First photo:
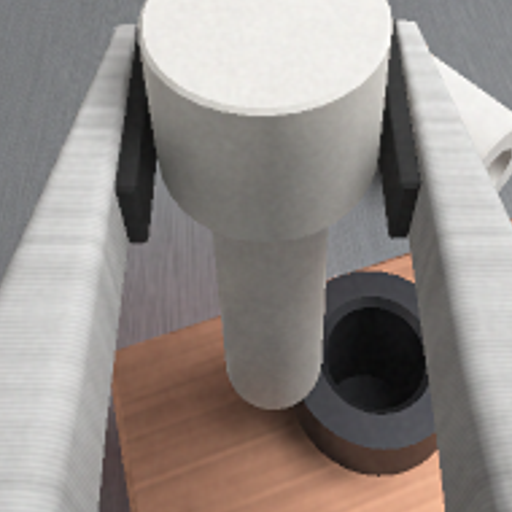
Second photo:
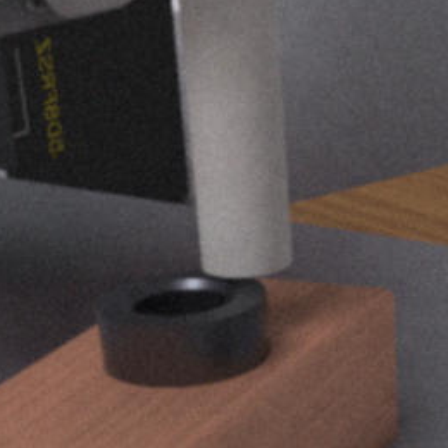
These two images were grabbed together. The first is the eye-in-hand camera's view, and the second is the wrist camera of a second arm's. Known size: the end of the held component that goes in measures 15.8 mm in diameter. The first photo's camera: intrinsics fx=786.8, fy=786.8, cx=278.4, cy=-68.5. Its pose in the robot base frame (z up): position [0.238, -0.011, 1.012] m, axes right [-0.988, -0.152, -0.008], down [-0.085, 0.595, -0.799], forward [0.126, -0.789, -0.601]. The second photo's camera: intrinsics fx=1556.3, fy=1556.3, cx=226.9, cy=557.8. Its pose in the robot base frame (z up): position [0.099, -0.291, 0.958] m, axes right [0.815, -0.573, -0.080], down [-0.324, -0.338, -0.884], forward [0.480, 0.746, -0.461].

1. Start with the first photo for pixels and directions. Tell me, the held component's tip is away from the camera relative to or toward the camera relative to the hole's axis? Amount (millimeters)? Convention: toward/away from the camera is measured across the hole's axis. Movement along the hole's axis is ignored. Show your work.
The first photo: leading end at [273, 357], hole at [376, 351]
The second photo: leading end at [247, 263], hole at [180, 297]
Let g be the gap along the axis, d the offset away from the first photo's camera, and s the offset to the right in the first photo
s ≈ -16.9 mm
In the first photo it looks -4.3 mm out along the axis: 0.43 g + 0.89 d + 0.12 s = -4.3
In the second photo it looks 4.7 mm out along the axis: 0.95 g - 0.25 d - 0.17 s = 4.7
Solving: g = 1.1 mm, d = -3.1 mm
Answer: Toward, 3.1 mm
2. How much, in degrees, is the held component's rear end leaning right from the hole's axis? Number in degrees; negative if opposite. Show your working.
Leading end at [273, 357]
50 mm back along its center line: [268, 170]
If it were straight, that would be at [268, 170]
The difference has a component of 0.0 px left
At about 7.85 px/mm, that's 0.0 / 7.85 = 0.0 mm
Its rear end leans asin(0.0 / 50) = 0° that way
Answer: 0
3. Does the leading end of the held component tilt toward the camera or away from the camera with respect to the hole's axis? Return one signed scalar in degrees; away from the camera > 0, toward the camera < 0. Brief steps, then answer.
Leading end at [273, 357]
50 mm back along its center line: [268, 170]
If it were straight, that would be at [268, 170]
The difference has a component of 0.0 px away from the camera
At about 6.68 px/mm, that's 0.0 / 6.68 = 0.0 mm
Its rear end leans asin(0.0 / 50) = 0° that way
Answer: 0
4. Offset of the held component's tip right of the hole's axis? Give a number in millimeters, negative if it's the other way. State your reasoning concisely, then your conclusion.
Leading end at [273, 357], hole at [376, 351]
Gap along the axis ≈ 1.0 mm
Pushed straight in, it lands at [273, 360]
Its miss has a component of 101.8 px left
Scale that way ≈ 6.04 px/mm
Offset = 101.8 / 6.04 = 16.9 mm
Answer: -16.9
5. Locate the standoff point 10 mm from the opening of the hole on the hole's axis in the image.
[380, 321]
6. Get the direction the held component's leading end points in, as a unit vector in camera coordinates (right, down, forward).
[0.01, 0.80, 0.60]
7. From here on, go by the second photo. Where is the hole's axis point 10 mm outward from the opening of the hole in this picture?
[175, 239]
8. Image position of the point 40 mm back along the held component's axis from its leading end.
[229, 25]
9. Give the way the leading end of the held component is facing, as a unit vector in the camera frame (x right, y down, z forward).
[0.08, 0.88, 0.46]
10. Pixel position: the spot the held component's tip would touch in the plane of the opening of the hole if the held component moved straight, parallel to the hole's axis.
[247, 269]
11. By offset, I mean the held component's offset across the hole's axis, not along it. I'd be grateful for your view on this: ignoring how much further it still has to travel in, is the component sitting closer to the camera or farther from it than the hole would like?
farther
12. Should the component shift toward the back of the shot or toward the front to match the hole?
Toward the front
